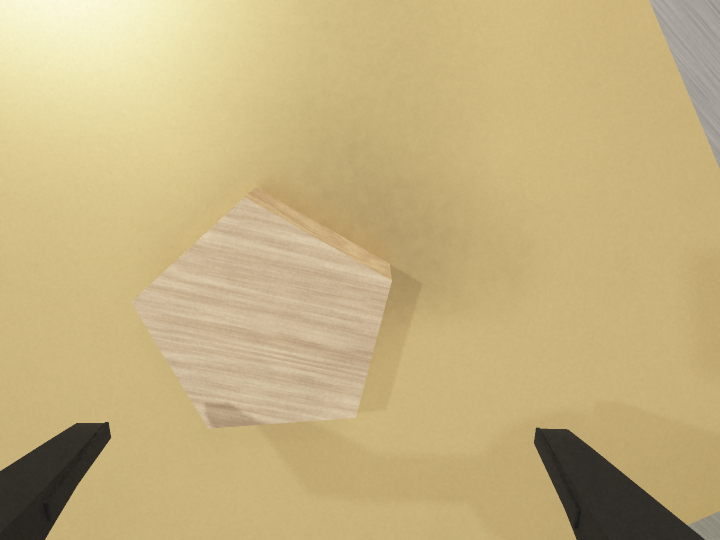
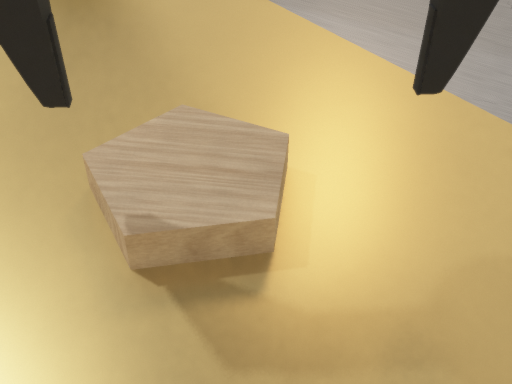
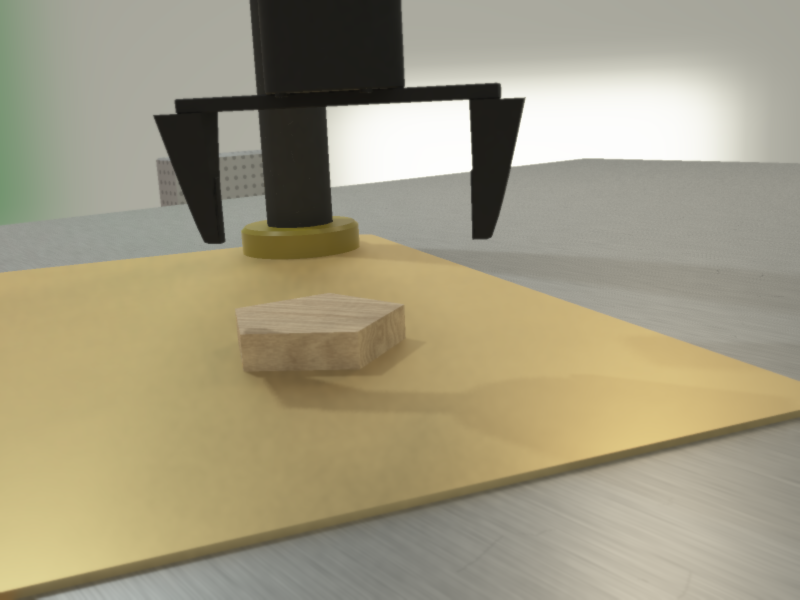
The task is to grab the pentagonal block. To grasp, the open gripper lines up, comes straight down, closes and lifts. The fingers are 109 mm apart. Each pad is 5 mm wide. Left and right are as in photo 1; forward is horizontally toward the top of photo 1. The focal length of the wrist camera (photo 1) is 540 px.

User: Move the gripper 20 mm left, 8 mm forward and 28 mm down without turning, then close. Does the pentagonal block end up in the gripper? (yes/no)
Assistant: no

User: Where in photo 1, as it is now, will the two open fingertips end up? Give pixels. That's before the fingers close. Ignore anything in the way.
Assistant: (82, 348) and (444, 353)

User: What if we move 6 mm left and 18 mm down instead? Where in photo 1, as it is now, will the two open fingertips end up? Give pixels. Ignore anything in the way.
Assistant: (116, 392) and (493, 396)

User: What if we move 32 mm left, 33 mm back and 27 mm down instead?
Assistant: (65, 463) and (401, 468)
